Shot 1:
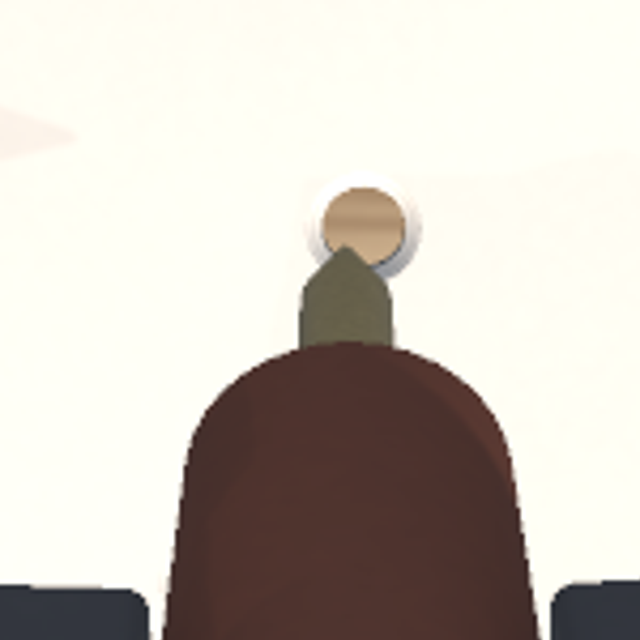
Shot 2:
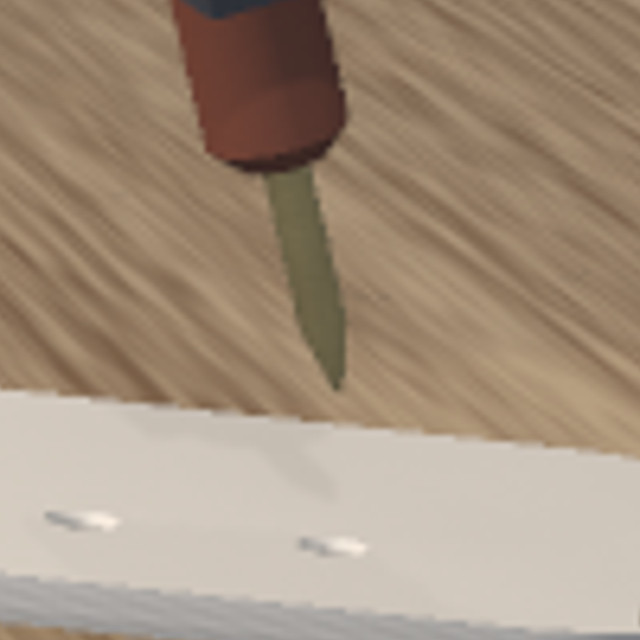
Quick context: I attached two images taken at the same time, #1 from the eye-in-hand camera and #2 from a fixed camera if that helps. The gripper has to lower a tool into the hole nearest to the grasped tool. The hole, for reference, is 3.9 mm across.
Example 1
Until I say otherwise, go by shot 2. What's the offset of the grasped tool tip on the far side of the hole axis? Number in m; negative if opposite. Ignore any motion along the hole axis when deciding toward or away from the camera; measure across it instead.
0.001

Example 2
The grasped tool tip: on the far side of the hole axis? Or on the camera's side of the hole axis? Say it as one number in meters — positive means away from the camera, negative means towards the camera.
0.001

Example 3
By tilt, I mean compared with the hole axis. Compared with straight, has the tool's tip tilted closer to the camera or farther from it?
Farther from the camera.

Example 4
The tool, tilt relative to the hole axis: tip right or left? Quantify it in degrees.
Right, 18°

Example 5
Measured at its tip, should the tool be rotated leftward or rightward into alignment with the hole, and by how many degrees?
Leftward, 18°
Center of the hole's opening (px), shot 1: (363, 228)
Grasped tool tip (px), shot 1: (345, 251)
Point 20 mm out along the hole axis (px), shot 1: (364, 259)
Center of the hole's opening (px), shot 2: (332, 545)
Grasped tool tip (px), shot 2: (339, 393)
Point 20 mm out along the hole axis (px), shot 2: (357, 277)
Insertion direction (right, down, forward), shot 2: [-0.11, 0.97, 0.23]
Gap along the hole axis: 0.011 m
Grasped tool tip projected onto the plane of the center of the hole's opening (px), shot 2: (325, 543)
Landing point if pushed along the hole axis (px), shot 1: (347, 235)

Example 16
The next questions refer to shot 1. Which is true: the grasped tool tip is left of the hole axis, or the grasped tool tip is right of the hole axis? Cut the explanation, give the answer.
Left

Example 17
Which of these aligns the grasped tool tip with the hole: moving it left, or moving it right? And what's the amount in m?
Right, 0.001 m
